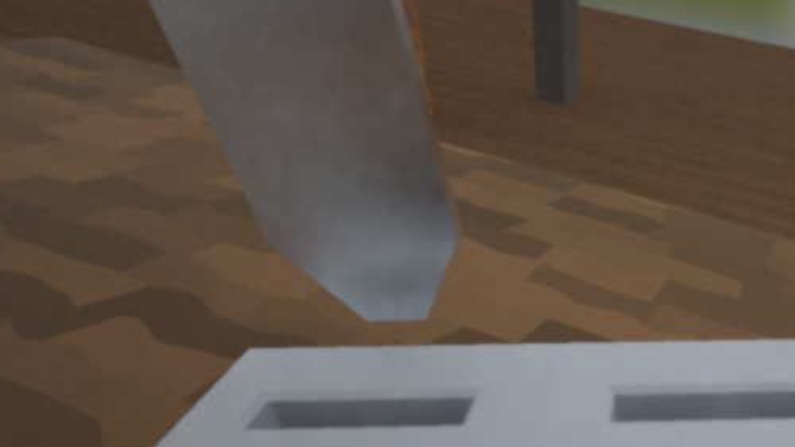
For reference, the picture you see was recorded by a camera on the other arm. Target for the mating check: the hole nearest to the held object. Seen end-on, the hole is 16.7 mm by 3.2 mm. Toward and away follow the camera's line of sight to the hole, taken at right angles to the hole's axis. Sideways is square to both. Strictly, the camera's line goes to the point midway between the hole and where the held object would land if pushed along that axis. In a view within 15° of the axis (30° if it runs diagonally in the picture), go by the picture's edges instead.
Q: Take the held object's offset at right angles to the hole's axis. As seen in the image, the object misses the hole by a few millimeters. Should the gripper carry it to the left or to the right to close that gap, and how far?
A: To the left, 5.2 mm

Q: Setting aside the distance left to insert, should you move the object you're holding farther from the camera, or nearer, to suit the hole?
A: Nearer

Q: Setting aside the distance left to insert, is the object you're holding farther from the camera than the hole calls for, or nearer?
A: Farther
